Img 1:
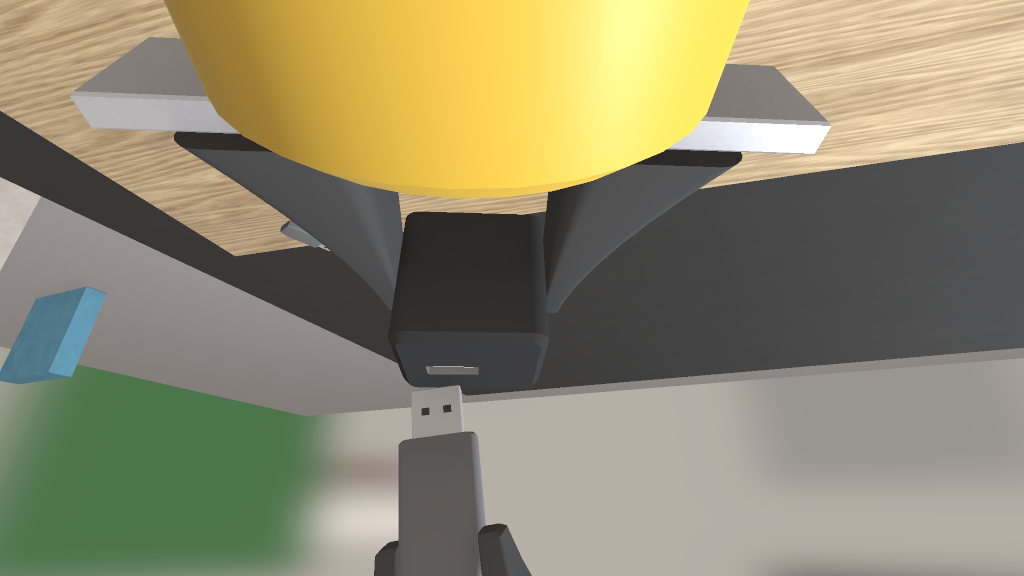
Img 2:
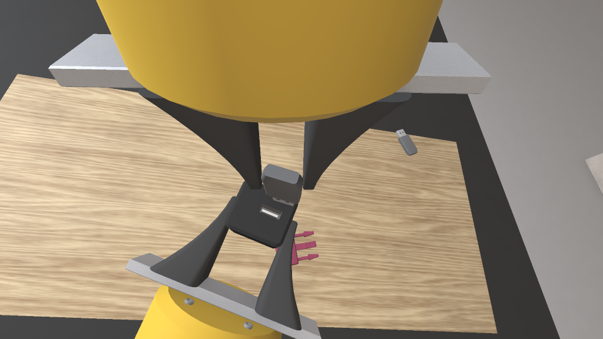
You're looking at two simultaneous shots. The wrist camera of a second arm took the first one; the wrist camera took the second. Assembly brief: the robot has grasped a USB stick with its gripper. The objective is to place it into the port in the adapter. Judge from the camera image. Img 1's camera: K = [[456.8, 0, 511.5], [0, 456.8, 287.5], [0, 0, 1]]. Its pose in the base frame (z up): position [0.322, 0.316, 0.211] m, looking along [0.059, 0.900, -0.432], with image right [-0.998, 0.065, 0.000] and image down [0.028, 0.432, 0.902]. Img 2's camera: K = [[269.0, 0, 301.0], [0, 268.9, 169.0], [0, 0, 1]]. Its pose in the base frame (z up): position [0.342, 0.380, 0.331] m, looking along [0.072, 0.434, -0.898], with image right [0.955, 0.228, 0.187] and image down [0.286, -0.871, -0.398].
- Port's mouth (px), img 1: [453, 370]
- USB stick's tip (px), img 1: [436, 390]
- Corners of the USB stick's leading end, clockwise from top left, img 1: [411, 390], [459, 384], [461, 390], [414, 396]
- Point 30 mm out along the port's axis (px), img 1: [444, 509]
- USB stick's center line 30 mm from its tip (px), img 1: [442, 522]
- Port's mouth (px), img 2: [270, 211]
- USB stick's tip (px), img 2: [284, 199]
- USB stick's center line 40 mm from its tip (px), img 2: [281, 176]
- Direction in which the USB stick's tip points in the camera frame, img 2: [-0.04, 0.35, 0.93]
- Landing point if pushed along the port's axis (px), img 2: [284, 200]
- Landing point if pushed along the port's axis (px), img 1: [437, 384]

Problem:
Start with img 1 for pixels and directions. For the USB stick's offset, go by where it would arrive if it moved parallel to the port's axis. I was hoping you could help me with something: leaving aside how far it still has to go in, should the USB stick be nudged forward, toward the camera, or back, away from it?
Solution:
forward

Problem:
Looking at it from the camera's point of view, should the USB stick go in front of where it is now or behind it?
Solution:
front

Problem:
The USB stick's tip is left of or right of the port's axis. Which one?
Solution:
Left

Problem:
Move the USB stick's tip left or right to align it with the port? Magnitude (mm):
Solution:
Right, 3.6 mm

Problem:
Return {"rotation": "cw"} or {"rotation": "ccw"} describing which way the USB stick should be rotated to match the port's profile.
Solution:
{"rotation": "cw"}

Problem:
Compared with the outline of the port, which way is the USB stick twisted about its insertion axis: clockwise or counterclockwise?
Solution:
It's twisted counterclockwise.

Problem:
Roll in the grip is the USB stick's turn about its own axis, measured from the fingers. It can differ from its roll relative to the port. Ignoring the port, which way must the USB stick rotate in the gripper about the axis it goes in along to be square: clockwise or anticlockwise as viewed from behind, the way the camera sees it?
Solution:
anticlockwise
